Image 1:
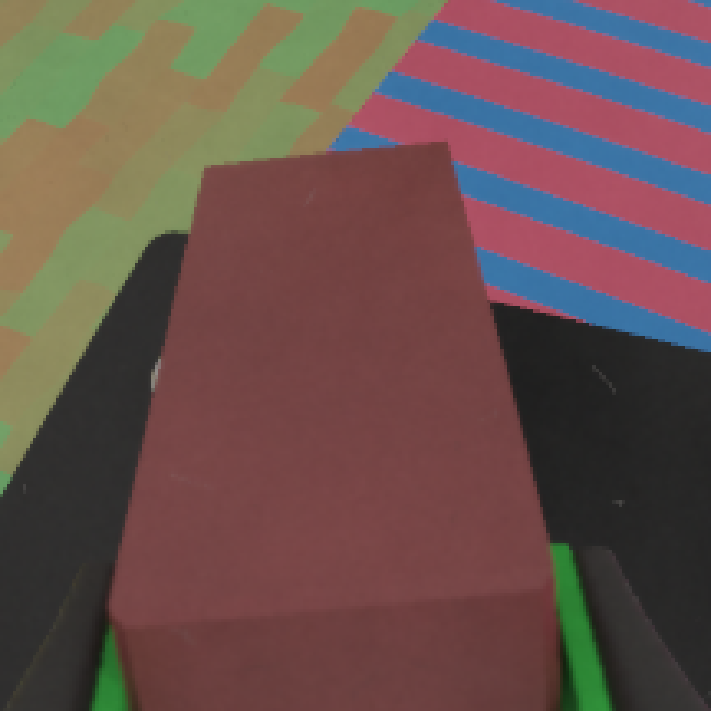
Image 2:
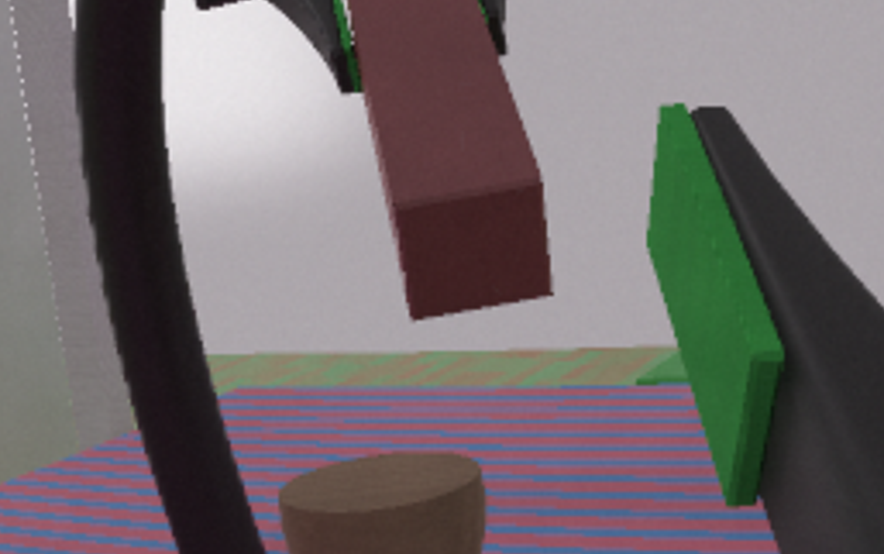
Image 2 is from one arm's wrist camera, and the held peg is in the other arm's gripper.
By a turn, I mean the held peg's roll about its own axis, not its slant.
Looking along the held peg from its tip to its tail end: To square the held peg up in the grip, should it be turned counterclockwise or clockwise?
Counterclockwise

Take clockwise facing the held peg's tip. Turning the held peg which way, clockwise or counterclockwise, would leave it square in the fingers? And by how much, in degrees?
Counterclockwise, 4°
